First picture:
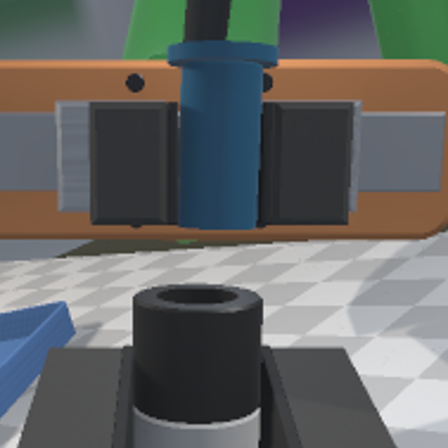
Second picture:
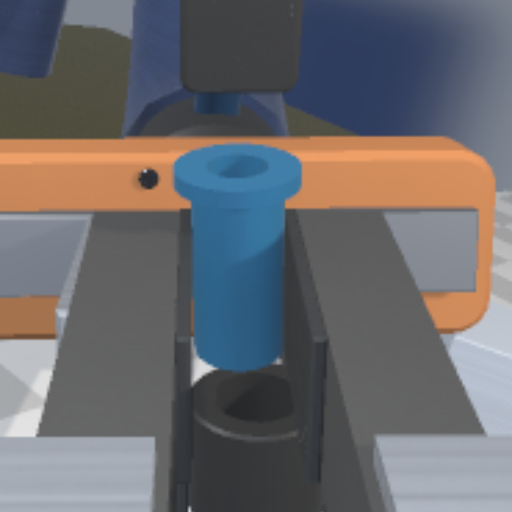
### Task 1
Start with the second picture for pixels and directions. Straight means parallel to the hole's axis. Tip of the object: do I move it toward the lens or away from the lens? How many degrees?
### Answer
Toward the lens, 3°
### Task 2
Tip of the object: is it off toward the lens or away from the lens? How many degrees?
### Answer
Away from the lens, 3°
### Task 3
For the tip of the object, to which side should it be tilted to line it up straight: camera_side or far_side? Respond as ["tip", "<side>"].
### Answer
["tip", "camera_side"]
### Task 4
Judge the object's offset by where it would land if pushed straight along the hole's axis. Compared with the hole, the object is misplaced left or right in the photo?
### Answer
Left
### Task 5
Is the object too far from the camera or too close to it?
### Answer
Too close to the camera, by 3.2 mm.
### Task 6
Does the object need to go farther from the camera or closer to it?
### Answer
Farther from the camera, by 3.2 mm.
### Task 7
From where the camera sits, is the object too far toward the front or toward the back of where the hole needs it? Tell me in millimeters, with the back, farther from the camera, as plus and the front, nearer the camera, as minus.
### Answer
-3.2 mm
